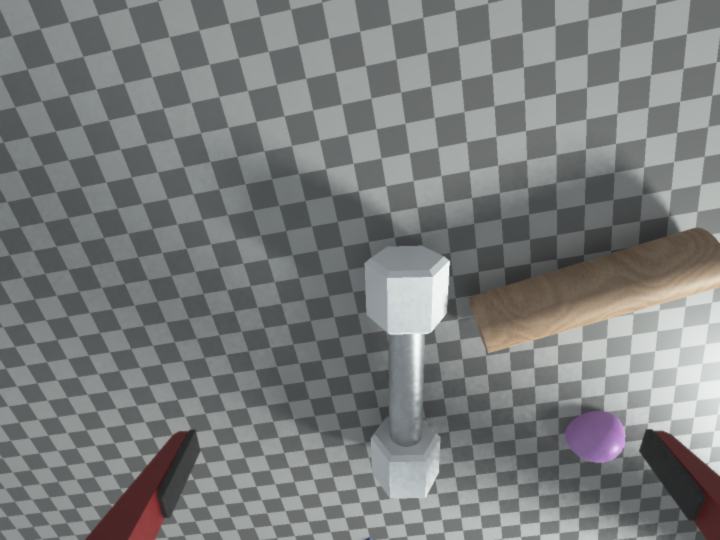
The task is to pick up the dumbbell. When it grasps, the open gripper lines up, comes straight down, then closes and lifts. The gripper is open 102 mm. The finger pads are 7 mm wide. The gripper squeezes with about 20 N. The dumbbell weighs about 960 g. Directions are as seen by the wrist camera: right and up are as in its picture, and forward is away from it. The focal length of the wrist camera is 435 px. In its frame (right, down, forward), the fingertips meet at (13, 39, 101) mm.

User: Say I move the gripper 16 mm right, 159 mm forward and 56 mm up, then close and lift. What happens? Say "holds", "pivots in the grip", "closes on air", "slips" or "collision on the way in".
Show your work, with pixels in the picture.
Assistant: Open fingertips: (323, 242) and (494, 239)
Their height above the table: 24 mm
Way in: clear.
Between the pads: nothing. They close 8 mm to the side of it.
Answer: closes on air
